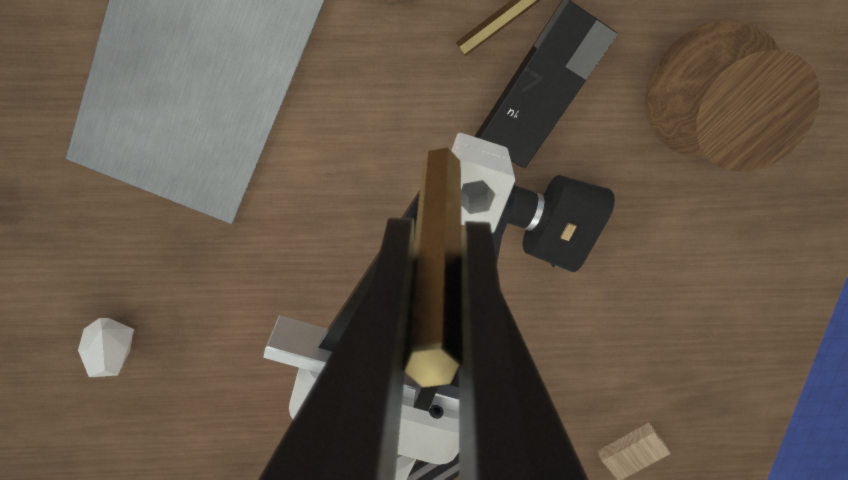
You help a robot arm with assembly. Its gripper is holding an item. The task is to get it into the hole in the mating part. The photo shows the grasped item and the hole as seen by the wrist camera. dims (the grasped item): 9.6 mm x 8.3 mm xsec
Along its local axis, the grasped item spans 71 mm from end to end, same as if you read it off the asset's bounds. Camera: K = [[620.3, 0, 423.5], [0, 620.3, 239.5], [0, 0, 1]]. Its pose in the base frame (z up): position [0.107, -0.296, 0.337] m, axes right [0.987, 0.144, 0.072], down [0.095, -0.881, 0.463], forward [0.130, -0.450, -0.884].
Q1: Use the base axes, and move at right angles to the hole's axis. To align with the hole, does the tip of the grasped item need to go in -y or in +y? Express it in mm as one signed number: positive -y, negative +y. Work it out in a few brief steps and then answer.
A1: Move right ≈ 8.6 mm, along [0.98, 0.18, 0.12]
Move away from the camera ≈ 9.4 mm, along [0.18, -0.98, 0.03]
y: 8.6 × 0.18 + 9.4 × -0.98 = -7.7 mm
Answer: 7.7

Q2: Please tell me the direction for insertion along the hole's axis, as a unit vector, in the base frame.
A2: [0.12, -0.01, -0.99]

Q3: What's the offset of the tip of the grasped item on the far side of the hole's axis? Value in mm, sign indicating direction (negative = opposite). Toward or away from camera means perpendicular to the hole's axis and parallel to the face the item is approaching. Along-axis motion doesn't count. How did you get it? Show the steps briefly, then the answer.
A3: Tip at [441, 163], hole at [476, 197]
Gap along the axis ≈ 0.6 mm
Pushed straight in, it lands at [441, 162]
Its miss has a component of 35.5 px toward the camera
Scale that way ≈ 3.76 px/mm
Offset = 35.5 / 3.76 = 9.4 mm
Answer: -9.4

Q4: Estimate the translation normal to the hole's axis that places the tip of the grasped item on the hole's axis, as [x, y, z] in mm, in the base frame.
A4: [10.1, -7.7, 1.3]

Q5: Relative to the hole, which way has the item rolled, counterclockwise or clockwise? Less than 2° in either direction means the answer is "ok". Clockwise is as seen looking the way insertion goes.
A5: ok

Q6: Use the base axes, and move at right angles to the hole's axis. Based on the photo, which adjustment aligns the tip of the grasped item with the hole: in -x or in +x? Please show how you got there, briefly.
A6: Move right ≈ 8.6 mm, along [0.98, 0.18, 0.12]
Move away from the camera ≈ 9.4 mm, along [0.18, -0.98, 0.03]
x: 8.6 × 0.98 + 9.4 × 0.18 = 10.1 mm
Answer: +x

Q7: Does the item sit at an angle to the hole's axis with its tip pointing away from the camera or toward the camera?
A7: toward

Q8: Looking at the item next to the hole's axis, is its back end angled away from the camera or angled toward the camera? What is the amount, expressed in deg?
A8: away, 6°

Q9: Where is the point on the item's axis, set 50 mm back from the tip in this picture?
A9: [435, 283]

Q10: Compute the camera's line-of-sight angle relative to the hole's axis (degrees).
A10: 22°

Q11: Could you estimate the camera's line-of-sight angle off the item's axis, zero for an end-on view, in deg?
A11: 25°

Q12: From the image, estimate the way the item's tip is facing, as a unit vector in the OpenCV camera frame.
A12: [0.04, -0.53, 0.84]

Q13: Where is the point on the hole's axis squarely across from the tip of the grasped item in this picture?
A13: [476, 198]

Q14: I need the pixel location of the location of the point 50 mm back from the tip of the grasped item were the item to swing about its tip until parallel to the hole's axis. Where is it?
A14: [435, 257]

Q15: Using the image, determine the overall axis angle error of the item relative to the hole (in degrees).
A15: 6°
